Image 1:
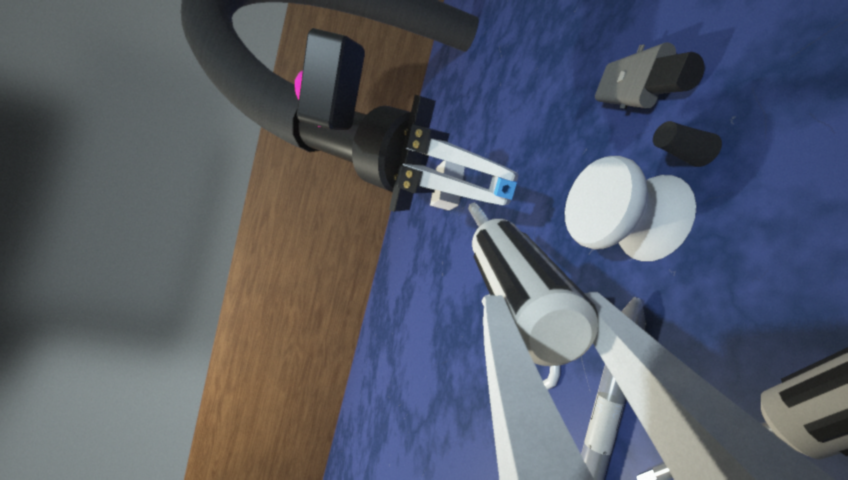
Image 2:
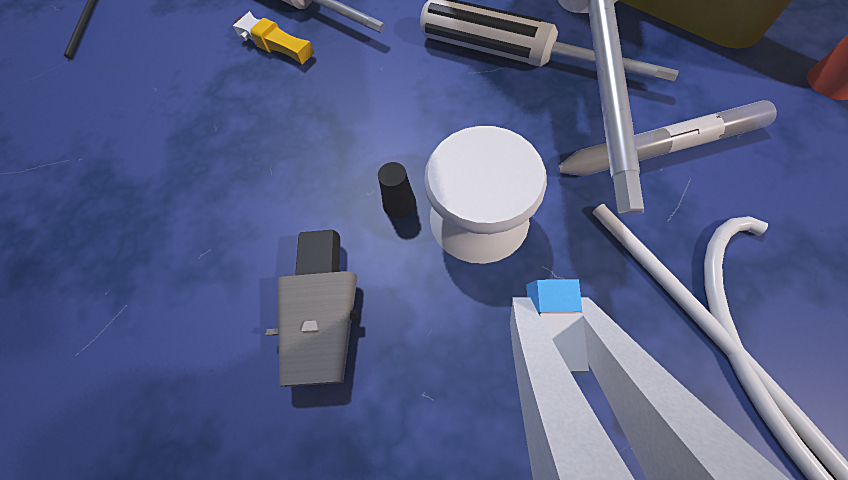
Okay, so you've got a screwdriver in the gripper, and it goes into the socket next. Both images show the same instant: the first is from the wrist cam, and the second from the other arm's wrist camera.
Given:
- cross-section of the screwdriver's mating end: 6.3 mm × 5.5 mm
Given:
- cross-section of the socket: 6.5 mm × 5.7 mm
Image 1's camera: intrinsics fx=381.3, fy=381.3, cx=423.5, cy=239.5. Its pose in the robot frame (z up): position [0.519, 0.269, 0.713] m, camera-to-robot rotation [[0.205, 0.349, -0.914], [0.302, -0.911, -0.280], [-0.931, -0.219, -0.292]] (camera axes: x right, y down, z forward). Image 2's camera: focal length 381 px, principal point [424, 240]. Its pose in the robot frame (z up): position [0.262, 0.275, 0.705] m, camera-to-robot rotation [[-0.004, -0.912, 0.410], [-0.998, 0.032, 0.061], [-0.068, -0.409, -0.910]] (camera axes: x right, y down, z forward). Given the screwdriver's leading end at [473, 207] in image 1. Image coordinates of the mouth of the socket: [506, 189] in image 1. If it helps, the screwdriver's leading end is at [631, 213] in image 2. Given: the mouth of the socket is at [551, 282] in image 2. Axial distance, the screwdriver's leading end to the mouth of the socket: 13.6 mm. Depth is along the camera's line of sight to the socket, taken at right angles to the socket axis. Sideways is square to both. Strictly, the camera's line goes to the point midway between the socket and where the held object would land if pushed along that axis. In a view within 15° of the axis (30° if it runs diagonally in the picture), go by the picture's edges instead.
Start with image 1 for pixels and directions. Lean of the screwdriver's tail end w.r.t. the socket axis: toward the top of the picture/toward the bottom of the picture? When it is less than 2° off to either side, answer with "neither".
neither

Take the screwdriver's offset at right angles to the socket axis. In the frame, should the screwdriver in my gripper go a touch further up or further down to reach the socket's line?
up

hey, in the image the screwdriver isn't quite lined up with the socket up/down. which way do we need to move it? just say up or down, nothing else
up

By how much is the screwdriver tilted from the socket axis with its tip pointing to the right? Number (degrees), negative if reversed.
0

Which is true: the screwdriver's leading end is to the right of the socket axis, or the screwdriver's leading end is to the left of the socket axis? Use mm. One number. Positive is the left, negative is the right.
23.1

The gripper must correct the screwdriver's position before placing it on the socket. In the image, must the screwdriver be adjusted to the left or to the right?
To the right
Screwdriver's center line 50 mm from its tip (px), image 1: [488, 230]
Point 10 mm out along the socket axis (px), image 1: [510, 192]
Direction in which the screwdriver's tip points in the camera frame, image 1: [-0.03, -0.31, 0.95]
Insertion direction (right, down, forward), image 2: [0.02, 0.97, -0.24]
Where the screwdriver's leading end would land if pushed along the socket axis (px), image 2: [639, 269]
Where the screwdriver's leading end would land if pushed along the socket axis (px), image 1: [470, 202]
